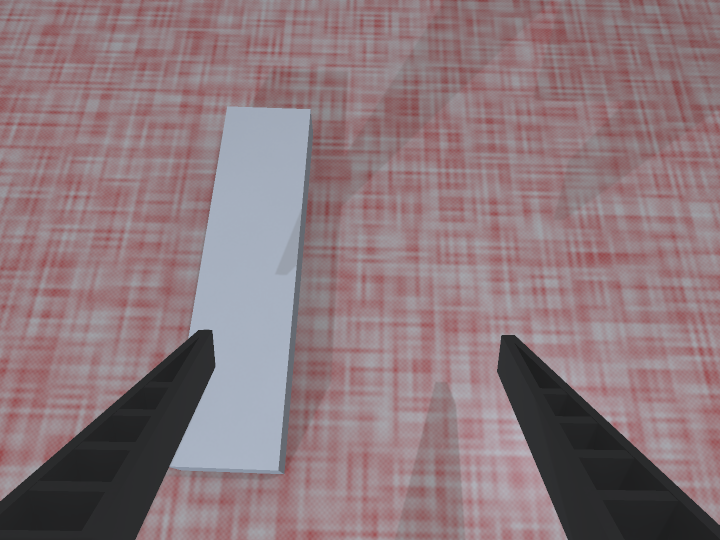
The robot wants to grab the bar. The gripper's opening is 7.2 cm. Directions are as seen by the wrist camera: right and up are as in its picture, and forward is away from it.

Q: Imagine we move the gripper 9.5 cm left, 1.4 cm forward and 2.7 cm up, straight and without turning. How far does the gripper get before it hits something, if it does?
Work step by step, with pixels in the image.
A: Path of the gripper's tip: [356, 350] to [13, 246]
Height above the table: 3.3 cm to 3.0 cm
Nothing is in the way.
Answer: All the way

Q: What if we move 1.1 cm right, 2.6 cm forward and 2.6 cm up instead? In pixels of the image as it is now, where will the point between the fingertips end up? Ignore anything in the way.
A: [395, 252]

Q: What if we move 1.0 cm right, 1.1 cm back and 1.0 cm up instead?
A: [399, 315]
